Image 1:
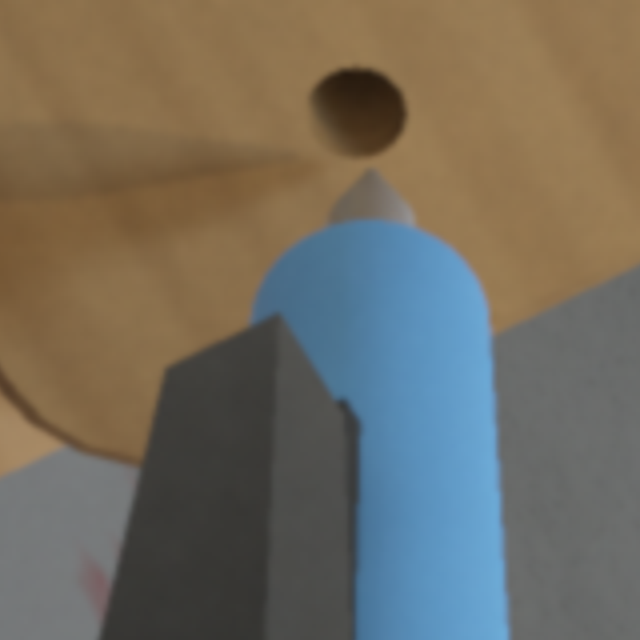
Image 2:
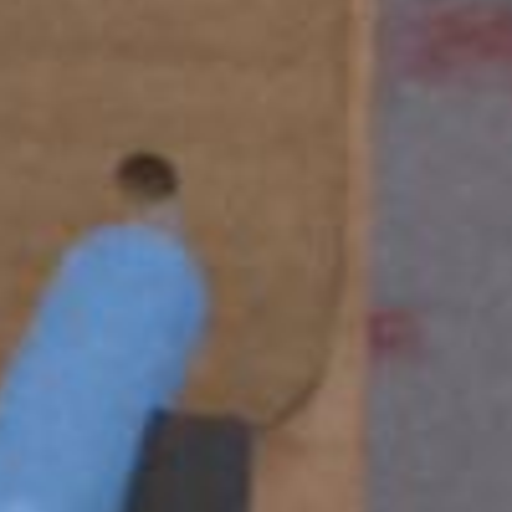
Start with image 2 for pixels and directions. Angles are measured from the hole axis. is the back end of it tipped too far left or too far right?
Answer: left
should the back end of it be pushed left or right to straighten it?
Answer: right
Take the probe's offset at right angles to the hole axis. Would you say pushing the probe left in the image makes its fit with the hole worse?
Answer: No
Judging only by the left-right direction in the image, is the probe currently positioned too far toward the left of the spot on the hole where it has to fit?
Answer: No
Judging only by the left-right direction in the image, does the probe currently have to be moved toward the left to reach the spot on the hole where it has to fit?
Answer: Yes
